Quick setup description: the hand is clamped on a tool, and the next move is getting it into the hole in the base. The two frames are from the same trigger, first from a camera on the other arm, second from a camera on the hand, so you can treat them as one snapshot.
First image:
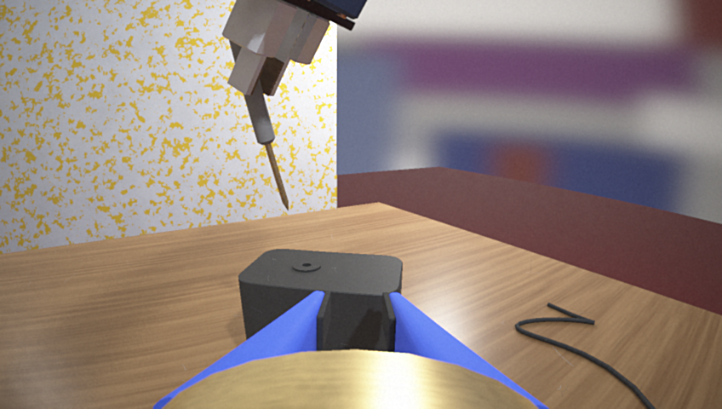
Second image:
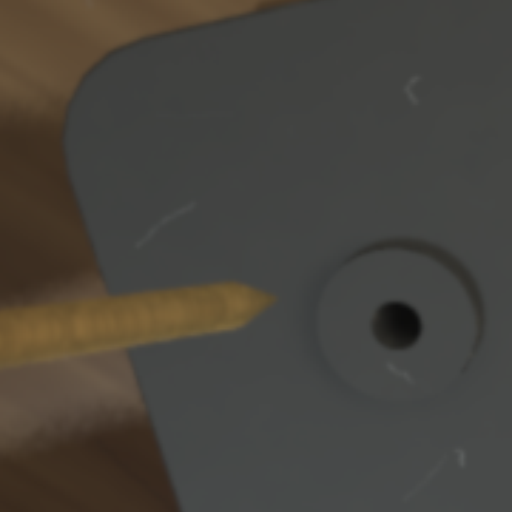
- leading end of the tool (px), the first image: (288, 210)
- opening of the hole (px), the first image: (306, 264)
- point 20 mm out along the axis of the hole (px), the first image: (305, 230)
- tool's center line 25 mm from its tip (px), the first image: (274, 167)
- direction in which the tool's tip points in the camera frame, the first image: [0.22, 0.90, 0.37]
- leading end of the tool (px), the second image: (274, 298)
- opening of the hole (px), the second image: (396, 325)
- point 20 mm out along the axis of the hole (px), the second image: (331, 383)
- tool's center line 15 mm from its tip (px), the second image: (147, 317)
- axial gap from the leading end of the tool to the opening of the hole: 30.3 mm
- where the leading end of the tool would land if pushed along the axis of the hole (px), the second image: (385, 226)
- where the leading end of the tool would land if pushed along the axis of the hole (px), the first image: (290, 262)
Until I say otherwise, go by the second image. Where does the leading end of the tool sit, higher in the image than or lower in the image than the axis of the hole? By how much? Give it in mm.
10.2 mm higher
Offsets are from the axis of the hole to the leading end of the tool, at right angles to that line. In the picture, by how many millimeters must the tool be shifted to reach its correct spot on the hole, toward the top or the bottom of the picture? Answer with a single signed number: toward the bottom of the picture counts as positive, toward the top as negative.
+10.2 mm
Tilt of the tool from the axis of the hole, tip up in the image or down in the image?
down
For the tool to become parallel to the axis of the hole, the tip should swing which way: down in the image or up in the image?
up
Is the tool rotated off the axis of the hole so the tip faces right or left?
right
